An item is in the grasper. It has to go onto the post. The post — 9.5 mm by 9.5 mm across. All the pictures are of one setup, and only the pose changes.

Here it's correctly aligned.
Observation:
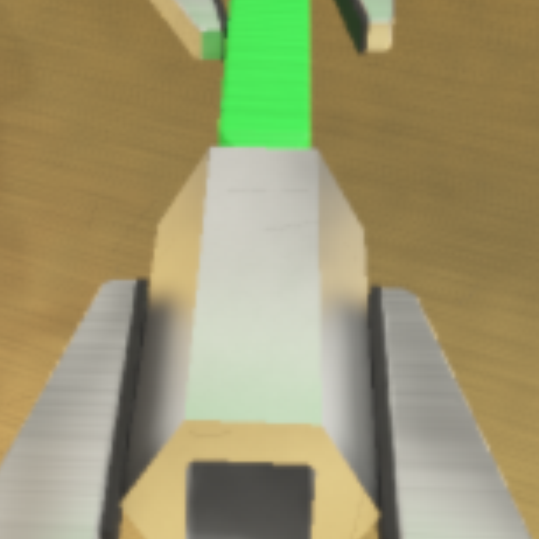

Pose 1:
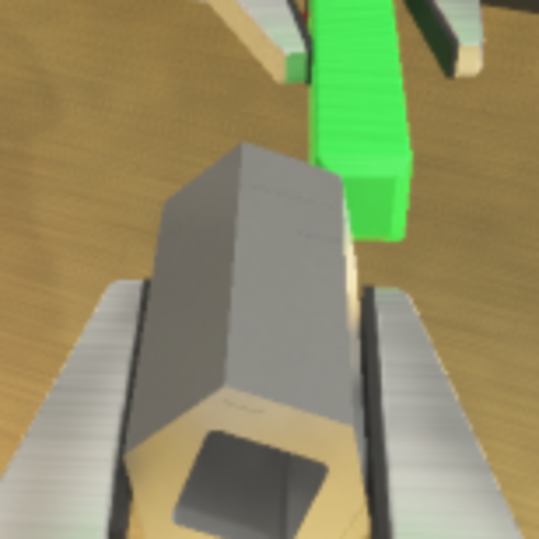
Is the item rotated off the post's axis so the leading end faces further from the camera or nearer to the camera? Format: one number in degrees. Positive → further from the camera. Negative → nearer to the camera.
2
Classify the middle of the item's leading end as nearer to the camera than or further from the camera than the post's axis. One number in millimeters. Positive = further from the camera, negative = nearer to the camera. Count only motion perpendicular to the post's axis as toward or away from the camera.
1.7
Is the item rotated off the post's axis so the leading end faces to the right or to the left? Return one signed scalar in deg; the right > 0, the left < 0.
0
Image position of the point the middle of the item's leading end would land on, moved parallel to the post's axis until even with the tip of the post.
(261, 223)
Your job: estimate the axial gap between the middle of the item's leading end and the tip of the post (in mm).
2.0

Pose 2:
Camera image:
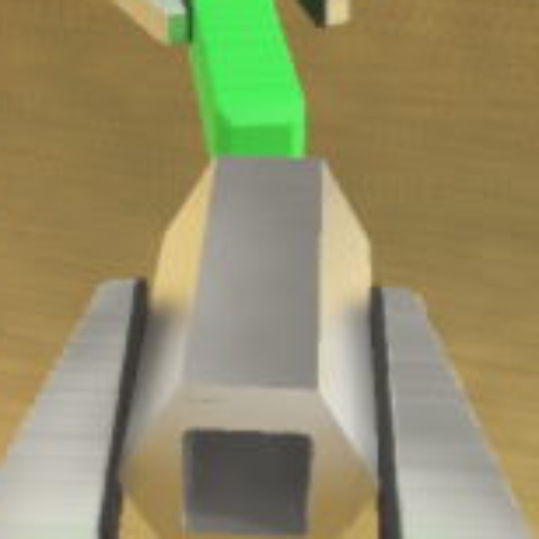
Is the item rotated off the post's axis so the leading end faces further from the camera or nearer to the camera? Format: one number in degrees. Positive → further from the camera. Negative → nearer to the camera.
7
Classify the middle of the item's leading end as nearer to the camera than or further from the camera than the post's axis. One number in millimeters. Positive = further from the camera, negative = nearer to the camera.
1.9
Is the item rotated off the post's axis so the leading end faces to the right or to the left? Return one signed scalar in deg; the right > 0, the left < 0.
8
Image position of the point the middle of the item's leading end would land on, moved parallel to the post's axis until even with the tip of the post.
(250, 171)
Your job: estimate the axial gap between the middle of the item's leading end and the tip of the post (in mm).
13.4

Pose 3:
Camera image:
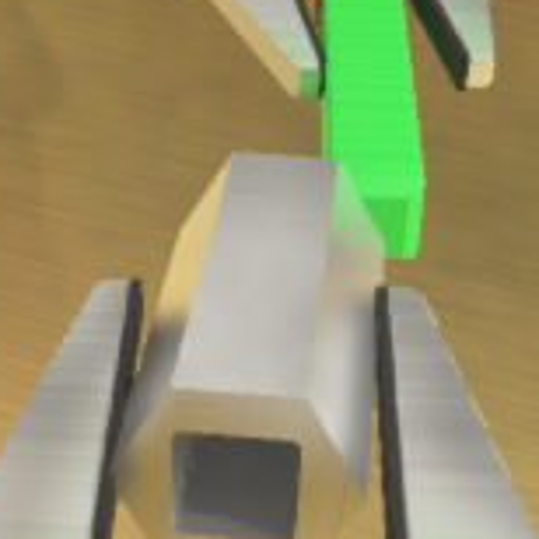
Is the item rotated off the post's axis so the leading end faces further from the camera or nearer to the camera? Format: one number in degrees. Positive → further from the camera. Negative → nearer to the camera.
5
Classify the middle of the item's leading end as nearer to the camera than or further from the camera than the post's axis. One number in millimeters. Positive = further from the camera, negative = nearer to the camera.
-1.3
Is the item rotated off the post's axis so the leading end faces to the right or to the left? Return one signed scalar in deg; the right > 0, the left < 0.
4
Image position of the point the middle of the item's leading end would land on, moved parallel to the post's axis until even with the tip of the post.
(282, 217)
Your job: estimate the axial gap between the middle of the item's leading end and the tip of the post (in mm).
3.5

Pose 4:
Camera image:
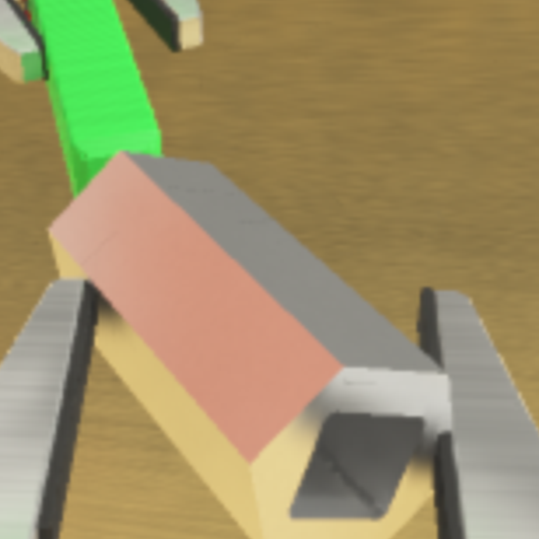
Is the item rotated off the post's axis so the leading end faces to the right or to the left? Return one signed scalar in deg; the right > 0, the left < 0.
-15
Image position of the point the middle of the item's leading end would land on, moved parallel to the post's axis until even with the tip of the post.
(122, 182)
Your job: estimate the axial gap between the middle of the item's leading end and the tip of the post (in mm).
11.9

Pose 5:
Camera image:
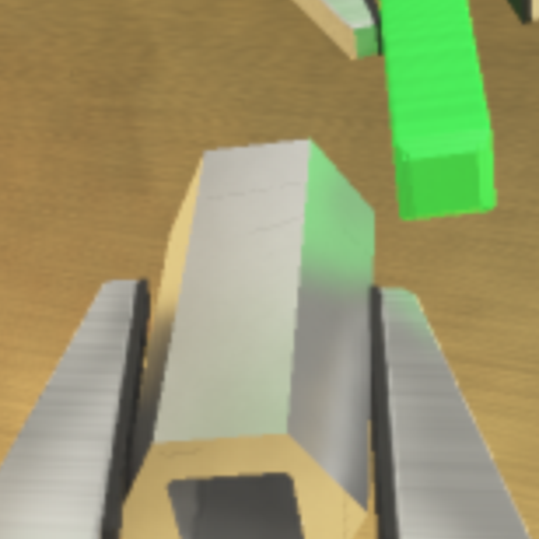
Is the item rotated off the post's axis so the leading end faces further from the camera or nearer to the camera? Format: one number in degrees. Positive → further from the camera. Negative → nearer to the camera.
1
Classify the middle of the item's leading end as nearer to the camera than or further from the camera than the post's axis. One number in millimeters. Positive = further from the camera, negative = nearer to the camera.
1.2
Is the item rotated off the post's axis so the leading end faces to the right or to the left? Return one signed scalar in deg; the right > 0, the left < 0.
3
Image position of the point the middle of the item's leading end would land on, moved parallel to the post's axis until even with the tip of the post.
(271, 208)
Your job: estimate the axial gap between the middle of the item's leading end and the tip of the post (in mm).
2.3

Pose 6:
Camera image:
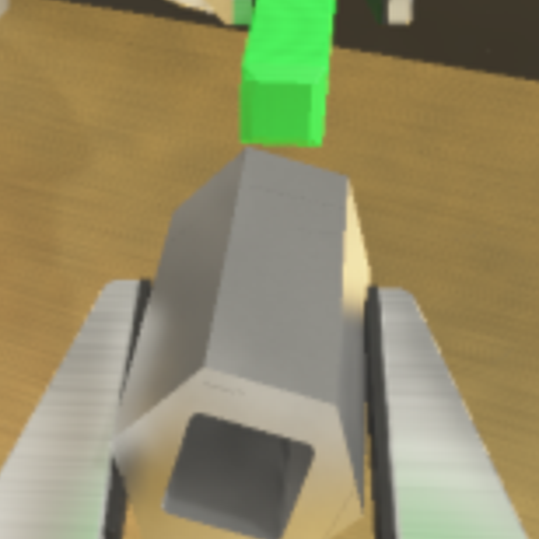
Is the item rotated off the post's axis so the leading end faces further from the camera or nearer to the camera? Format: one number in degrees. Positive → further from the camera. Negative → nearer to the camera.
1
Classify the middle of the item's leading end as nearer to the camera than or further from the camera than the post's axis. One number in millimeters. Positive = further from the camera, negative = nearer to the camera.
3.8
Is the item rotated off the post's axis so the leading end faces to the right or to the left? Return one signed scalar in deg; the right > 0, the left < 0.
0
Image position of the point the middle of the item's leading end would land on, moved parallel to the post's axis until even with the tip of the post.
(284, 143)
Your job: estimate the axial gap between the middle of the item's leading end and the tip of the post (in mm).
24.4

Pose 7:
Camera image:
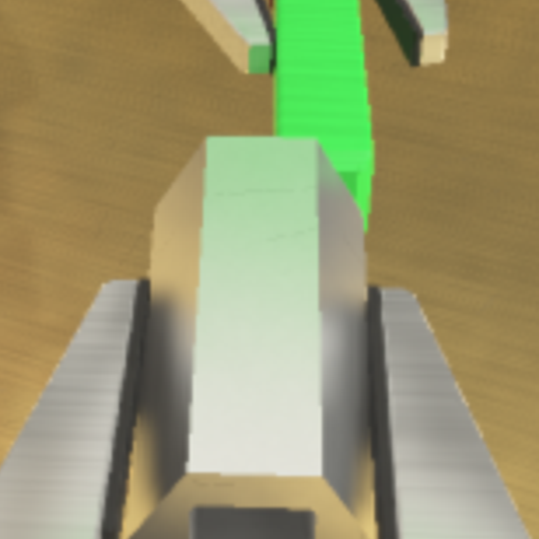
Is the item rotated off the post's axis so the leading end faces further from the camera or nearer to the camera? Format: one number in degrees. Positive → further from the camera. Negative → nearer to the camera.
-9
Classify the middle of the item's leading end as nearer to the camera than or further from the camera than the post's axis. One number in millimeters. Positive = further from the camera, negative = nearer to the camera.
-0.5
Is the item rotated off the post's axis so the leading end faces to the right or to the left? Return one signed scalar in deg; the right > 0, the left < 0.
0
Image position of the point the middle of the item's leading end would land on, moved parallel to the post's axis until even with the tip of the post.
(259, 196)
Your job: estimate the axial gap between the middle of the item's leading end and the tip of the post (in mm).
2.3
